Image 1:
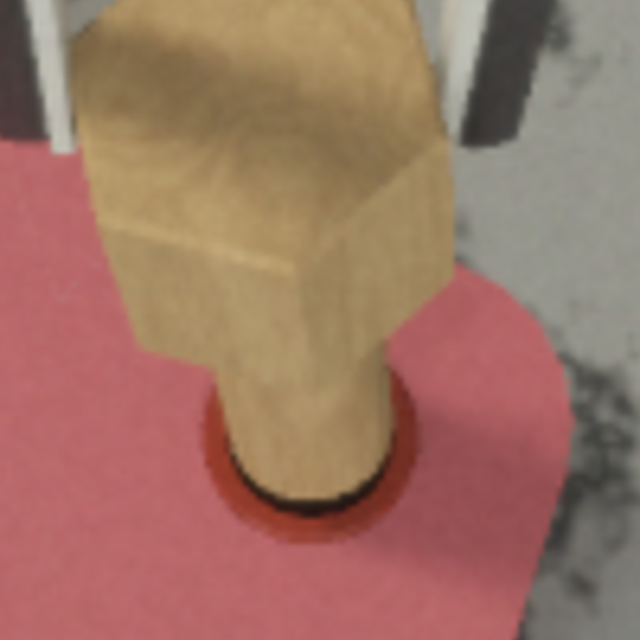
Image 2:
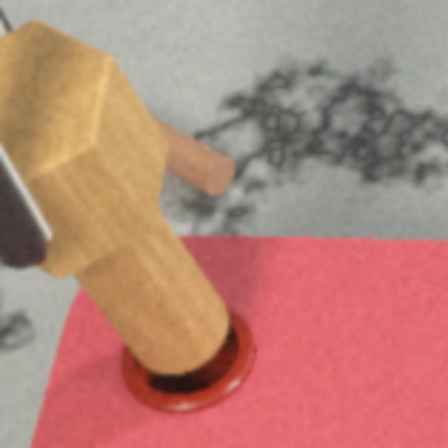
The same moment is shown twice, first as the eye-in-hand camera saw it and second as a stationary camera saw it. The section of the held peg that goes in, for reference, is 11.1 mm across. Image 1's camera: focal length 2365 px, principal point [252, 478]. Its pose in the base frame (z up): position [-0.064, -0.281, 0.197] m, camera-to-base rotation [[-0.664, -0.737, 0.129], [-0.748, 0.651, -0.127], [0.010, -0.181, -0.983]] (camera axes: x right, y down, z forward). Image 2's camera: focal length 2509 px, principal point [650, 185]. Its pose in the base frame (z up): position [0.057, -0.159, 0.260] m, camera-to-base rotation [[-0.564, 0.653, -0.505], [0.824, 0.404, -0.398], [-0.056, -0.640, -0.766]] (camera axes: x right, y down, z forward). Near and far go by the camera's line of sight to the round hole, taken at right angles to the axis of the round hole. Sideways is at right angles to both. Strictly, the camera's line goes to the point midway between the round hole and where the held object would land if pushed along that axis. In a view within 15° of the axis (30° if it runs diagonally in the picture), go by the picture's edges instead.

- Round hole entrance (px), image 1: [310, 434]
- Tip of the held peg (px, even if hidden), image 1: [312, 429]
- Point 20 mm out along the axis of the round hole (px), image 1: [322, 369]
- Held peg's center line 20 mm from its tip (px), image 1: [291, 310]
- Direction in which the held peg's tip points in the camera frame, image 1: [0.09, 0.34, 0.94]
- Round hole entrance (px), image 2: [186, 352]
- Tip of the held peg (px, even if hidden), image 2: [184, 334]
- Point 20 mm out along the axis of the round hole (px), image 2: [149, 241]
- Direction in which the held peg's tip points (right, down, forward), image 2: [0.19, 0.52, 0.83]
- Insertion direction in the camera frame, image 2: [0.06, 0.64, 0.77]
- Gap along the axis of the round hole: 3.1 mm
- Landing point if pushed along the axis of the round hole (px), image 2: [189, 351]
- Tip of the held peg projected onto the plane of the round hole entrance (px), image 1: [310, 438]
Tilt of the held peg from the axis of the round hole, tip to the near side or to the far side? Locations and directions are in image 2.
Far side
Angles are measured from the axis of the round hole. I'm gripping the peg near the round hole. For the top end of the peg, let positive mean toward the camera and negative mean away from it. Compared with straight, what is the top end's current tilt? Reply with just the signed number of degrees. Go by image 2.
4
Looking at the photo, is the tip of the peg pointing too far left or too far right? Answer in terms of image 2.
It's pointing too far right.
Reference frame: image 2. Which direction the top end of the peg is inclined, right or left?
It is inclined to the left.
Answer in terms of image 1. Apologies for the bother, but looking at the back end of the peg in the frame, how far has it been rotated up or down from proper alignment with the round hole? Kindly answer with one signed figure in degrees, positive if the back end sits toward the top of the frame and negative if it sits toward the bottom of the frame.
+10°
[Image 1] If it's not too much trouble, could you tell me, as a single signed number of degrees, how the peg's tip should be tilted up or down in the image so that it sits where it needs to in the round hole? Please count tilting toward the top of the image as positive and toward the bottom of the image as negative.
+10°
